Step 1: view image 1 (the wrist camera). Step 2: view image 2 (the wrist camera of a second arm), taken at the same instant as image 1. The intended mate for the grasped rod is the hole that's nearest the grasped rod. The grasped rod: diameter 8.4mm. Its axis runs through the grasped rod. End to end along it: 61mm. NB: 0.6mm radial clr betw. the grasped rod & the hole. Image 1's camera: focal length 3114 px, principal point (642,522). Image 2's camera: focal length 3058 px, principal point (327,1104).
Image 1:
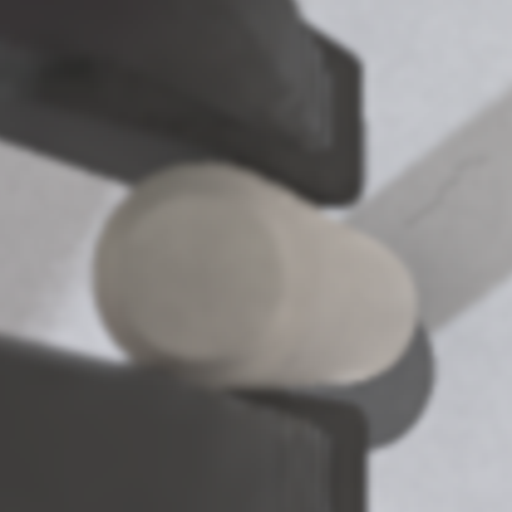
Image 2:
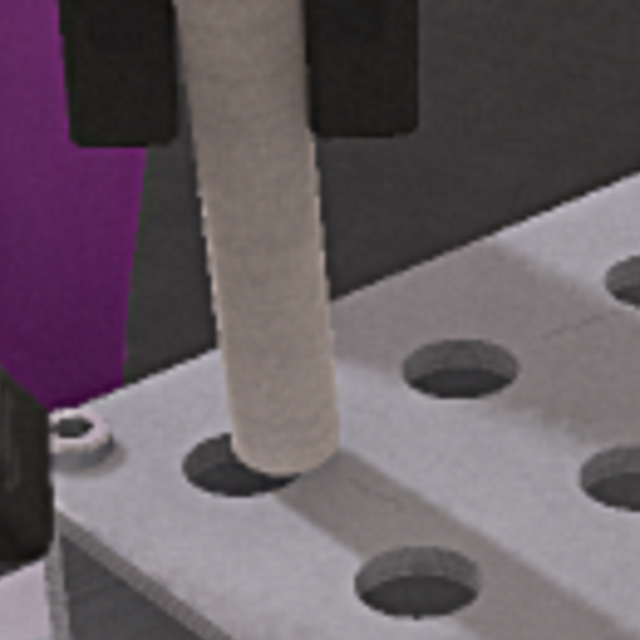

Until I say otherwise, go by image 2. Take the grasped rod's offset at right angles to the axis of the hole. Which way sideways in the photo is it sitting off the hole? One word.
right

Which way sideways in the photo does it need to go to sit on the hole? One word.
left

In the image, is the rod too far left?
No

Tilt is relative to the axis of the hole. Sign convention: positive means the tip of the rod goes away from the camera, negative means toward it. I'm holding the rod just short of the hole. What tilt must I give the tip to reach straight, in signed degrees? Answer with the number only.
-10

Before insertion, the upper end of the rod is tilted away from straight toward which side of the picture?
Left

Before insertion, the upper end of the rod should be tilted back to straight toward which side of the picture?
Right
